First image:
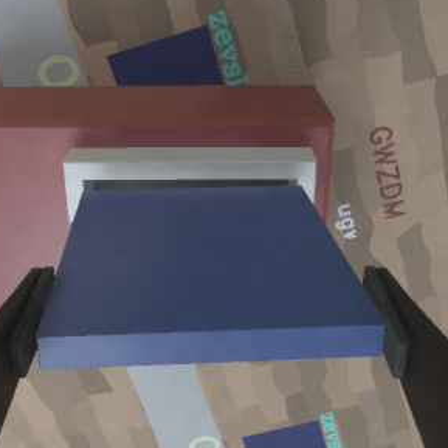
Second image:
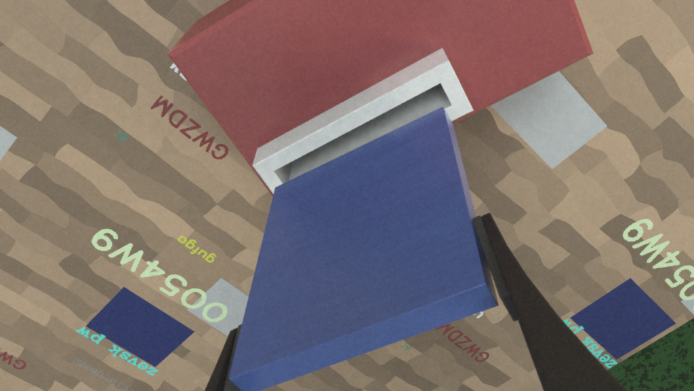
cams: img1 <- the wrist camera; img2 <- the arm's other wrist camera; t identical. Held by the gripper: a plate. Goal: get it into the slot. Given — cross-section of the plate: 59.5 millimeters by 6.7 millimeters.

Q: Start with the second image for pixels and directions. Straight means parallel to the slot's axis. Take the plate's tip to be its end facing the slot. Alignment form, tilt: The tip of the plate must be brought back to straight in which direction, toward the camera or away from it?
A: The tip must be brought back 4° away from the camera.
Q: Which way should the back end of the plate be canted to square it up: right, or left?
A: It should be canted right.
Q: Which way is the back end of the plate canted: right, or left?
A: It's canted left.
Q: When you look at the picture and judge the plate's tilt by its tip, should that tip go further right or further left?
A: The tip should go further left.
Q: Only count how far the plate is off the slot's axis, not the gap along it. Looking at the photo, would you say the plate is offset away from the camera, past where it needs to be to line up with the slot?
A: Yes
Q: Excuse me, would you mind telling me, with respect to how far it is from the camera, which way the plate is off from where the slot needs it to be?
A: Too far from the camera
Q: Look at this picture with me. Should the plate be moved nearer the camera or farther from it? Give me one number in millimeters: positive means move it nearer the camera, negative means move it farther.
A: +1.9 mm
